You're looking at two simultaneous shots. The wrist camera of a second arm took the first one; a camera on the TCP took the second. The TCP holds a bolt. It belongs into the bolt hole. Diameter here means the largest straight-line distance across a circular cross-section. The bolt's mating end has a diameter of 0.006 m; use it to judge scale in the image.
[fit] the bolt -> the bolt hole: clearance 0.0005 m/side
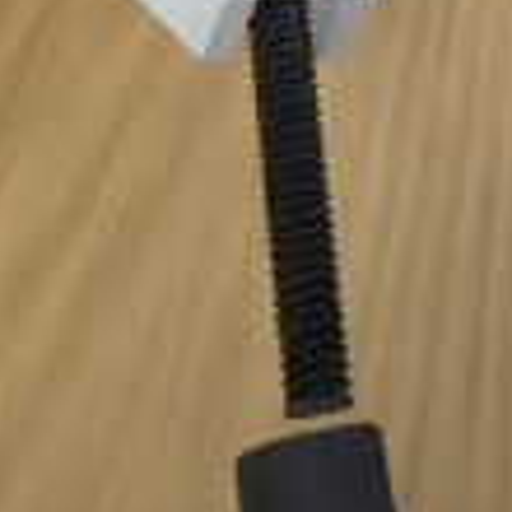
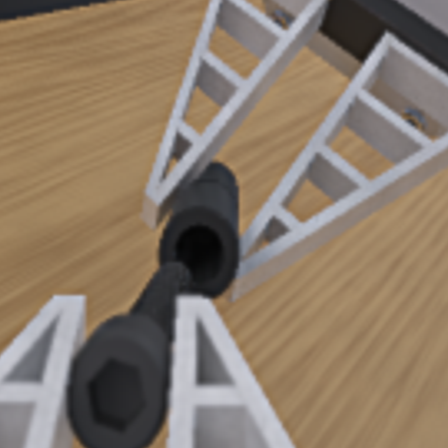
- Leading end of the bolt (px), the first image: [319, 412]
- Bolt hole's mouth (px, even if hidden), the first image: [307, 440]
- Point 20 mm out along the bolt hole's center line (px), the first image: [269, 185]
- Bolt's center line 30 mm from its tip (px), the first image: [283, 64]
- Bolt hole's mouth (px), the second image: [198, 254]
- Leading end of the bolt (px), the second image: [172, 287]
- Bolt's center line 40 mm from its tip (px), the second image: [124, 379]
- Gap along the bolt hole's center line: 2.3 mm
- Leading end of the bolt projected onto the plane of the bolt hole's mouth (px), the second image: [173, 283]
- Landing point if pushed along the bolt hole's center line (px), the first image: [324, 443]
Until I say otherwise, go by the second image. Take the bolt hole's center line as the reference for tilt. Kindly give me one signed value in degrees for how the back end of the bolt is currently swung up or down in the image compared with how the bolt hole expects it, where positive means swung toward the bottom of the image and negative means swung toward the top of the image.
-1.7°
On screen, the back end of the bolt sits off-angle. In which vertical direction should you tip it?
Down
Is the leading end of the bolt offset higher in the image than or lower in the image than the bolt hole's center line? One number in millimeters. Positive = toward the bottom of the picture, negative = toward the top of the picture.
3.4
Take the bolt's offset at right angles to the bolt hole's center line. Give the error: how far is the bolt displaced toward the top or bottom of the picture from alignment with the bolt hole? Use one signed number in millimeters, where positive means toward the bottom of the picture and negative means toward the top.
+3.4 mm
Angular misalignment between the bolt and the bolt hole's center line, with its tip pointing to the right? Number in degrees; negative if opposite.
2.4
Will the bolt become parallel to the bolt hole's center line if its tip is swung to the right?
No
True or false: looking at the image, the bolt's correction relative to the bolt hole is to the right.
True
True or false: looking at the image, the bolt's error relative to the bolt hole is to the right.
False
